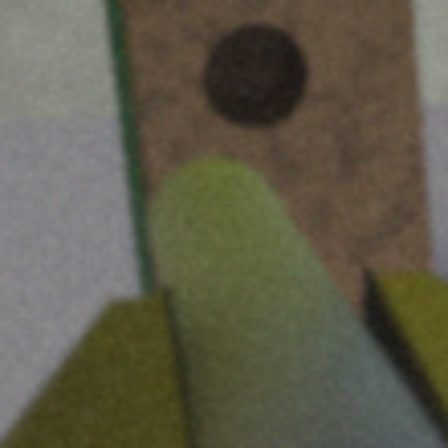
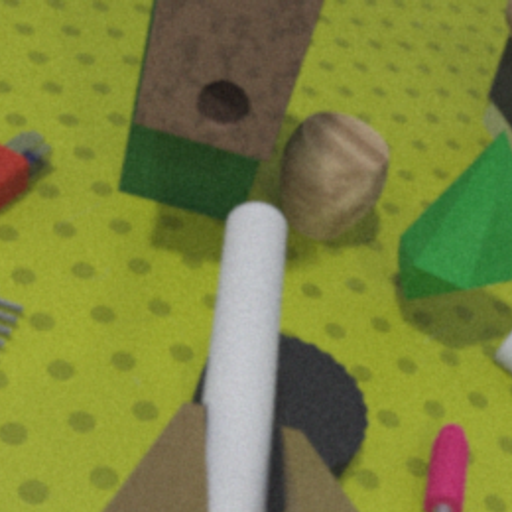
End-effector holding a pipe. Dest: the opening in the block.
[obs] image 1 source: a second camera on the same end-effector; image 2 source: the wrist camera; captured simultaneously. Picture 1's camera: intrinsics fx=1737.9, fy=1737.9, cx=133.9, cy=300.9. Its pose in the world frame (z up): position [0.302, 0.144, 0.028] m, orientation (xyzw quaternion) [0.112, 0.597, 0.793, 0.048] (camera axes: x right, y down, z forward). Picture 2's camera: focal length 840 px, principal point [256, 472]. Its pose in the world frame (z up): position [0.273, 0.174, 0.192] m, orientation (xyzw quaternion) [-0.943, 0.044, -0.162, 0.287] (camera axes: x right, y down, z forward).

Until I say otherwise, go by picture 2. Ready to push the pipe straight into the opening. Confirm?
No. Tilt the pipe's back end 2.6° nearer to the camera, pivoting on its tip. Shift the pipe 11.8 mm to the left and 4.7 mm further from the camera. Then push it straight in.
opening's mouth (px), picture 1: [255, 76]
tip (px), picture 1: [213, 221]
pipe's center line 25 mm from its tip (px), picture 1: [232, 266]
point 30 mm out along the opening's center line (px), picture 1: [279, 110]
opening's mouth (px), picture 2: [223, 105]
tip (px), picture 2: [256, 227]
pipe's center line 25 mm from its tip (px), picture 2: [248, 305]
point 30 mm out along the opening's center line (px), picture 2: [214, 170]
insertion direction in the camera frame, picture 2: [0.05, -0.81, 0.59]
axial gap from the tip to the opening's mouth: 56.8 mm
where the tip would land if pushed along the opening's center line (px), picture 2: [268, 95]
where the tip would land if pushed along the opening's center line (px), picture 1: [183, 133]
